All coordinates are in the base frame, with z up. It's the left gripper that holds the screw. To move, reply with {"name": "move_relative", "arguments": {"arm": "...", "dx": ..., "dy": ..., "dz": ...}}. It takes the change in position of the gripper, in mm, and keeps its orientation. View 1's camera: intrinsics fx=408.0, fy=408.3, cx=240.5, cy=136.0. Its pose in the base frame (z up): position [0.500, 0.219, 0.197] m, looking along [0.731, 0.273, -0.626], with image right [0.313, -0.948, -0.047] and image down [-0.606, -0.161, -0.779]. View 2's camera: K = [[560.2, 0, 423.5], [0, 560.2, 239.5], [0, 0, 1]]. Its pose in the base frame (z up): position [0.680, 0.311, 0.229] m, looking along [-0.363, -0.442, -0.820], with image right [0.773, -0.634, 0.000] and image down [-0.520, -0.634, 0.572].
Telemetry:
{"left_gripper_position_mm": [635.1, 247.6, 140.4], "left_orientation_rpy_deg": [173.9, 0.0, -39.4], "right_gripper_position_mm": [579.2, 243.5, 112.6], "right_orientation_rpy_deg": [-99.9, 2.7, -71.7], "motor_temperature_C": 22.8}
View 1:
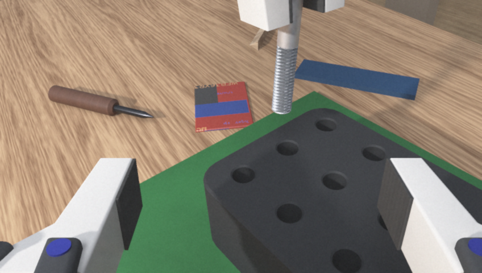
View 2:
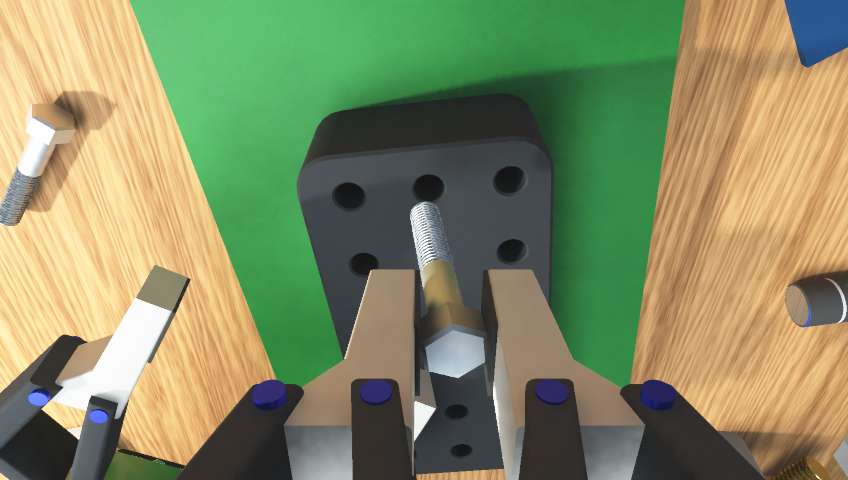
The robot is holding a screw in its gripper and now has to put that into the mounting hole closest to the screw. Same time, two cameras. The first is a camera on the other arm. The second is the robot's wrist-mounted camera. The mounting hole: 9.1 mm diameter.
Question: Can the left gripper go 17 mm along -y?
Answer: {"name": "move_relative", "arguments": {"arm": "left", "dx": 0.0, "dy": -17.0, "dz": 0.0}}
